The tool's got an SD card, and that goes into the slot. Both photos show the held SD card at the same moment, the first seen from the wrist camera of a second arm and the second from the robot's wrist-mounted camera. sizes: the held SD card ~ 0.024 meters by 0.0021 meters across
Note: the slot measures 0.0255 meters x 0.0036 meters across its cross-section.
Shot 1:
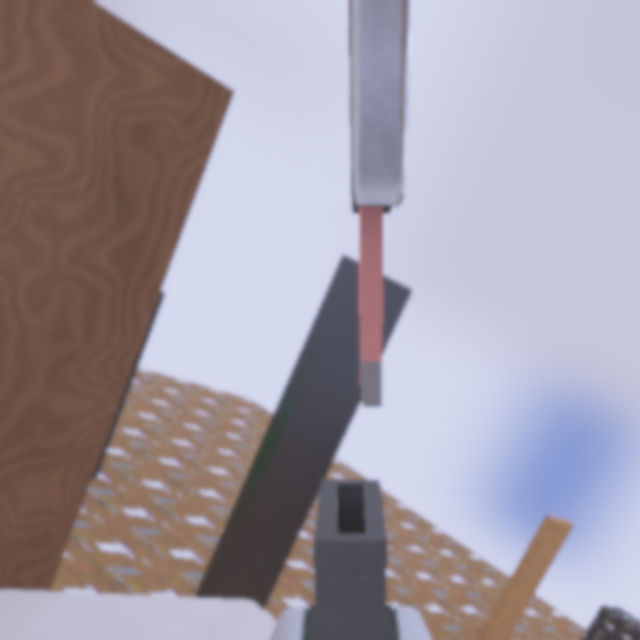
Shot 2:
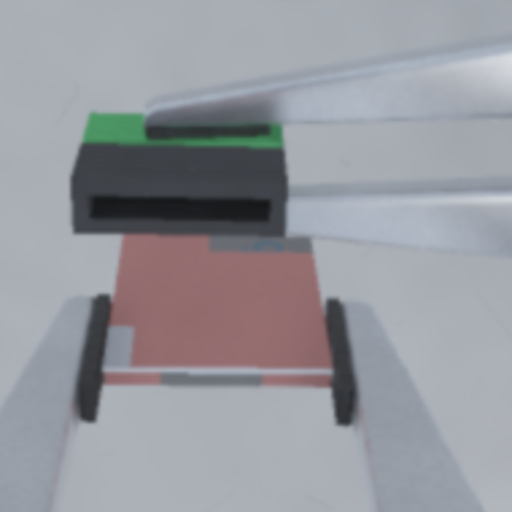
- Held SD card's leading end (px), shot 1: (370, 389)
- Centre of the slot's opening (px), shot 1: (350, 506)
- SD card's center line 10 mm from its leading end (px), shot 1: (369, 297)
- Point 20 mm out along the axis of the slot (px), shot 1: (350, 341)
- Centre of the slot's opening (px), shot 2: (179, 208)
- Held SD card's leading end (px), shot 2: (217, 242)
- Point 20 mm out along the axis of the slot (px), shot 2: (173, 275)
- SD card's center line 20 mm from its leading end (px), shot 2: (217, 321)
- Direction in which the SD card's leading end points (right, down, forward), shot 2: [-0.02, -0.51, 0.86]
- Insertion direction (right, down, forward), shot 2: [-0.01, -0.50, 0.87]
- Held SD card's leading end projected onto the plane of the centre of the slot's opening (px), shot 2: (218, 194)
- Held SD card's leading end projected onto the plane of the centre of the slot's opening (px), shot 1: (369, 517)

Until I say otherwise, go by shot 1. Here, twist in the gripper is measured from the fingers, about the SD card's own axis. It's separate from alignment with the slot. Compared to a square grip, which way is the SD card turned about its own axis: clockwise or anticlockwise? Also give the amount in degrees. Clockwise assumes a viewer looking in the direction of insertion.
0 deg

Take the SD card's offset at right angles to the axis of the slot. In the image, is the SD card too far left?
No

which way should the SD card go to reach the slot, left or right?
left

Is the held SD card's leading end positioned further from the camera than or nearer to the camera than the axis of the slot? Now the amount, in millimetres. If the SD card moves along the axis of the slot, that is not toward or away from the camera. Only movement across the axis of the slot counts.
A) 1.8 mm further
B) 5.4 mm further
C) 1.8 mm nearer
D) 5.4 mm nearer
D

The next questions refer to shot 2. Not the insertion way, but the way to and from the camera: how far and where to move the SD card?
2.5 mm farther from the camera
